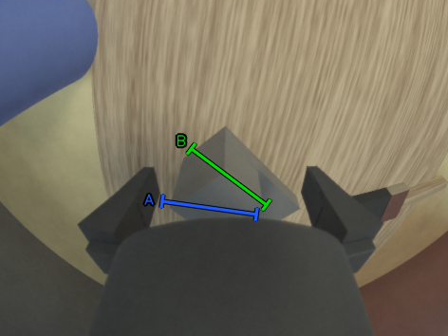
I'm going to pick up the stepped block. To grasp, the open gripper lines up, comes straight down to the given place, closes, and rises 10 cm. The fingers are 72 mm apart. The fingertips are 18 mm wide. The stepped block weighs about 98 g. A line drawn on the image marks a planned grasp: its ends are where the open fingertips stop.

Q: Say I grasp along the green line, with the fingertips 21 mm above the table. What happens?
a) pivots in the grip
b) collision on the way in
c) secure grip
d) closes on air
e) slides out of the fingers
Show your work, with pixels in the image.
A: Open fingertips: (191, 148) and (266, 204)
Way in: clear.
The fingers overlap it by 30 mm from their tips.
Width at the pads: 33 mm
Once gripped, the pads press on it head-on.
Weight: about 98 g
Center of mass: (233, 187), 17 mm horizontally from the middle of where it's gripped
The pads can hold that.
Answer: c
